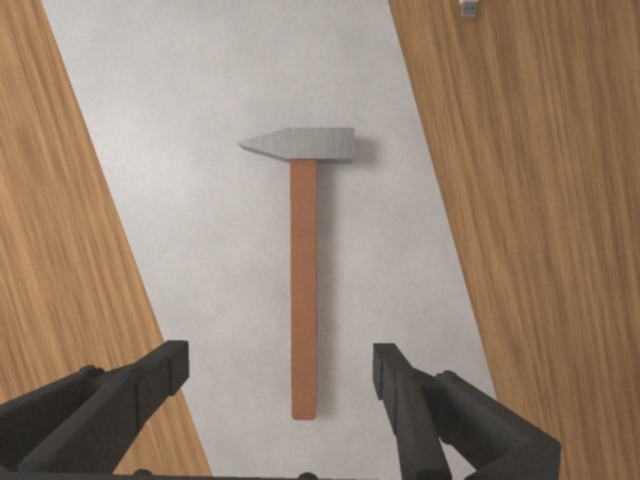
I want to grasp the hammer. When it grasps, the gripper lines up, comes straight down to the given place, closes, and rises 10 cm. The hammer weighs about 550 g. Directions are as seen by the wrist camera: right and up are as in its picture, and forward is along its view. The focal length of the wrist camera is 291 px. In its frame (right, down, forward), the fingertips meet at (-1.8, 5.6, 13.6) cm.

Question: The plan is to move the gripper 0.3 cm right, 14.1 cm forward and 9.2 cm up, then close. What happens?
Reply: It's held firmly, and lifts cleanly.

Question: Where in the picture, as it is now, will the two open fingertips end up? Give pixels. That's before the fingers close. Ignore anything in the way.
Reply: (258, 201) and (348, 202)

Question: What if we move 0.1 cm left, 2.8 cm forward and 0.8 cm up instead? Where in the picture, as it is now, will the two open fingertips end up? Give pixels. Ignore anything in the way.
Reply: (209, 323) and (361, 325)

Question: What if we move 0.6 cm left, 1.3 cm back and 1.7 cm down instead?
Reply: (162, 411) and (364, 414)
